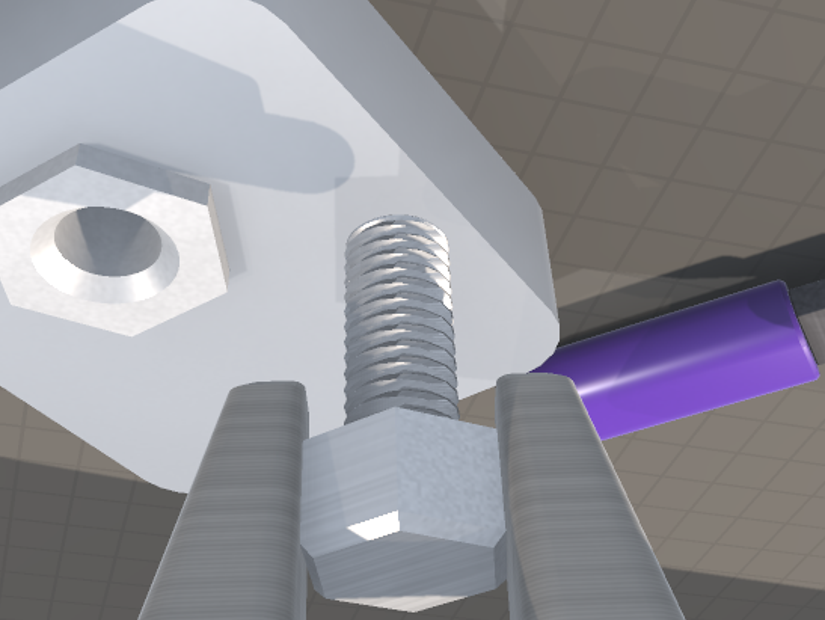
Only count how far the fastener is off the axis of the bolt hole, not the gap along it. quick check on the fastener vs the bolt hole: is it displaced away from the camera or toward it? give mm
toward the camera, 11.1 mm
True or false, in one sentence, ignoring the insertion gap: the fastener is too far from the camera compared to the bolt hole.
False, it is not too far from the camera.
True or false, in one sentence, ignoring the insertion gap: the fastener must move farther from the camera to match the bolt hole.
True, it must move farther from the camera.
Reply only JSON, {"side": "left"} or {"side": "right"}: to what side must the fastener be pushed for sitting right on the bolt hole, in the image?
{"side": "left"}
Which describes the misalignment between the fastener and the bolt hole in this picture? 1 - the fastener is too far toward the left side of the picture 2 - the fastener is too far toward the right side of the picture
2
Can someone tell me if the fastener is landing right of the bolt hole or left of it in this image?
It's landing right of it.
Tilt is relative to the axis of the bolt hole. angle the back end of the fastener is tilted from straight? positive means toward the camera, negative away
-4.7°
